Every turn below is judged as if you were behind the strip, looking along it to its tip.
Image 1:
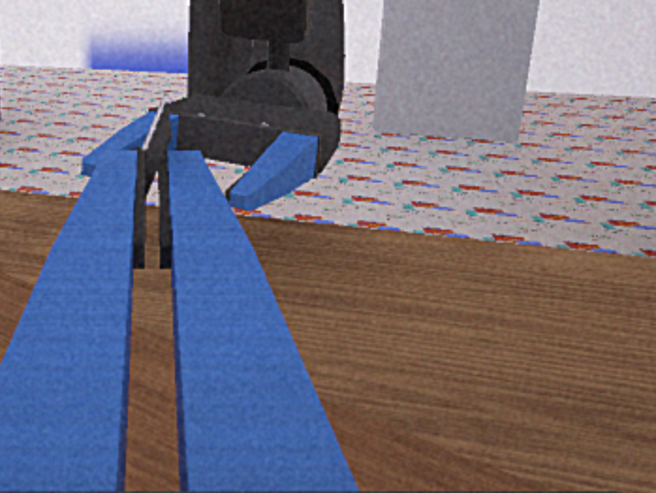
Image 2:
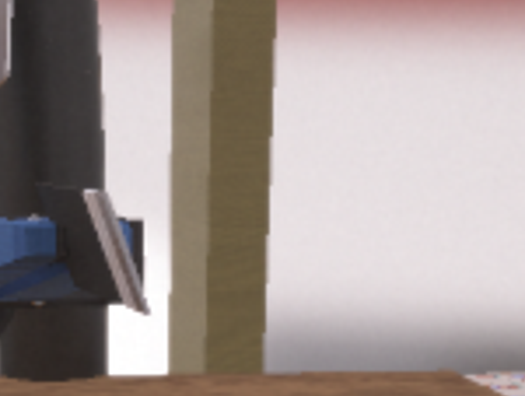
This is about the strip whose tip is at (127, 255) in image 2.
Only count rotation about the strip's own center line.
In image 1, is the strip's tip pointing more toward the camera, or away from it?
Away
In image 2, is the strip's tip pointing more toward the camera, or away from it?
Toward
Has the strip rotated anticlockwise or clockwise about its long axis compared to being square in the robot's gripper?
Clockwise
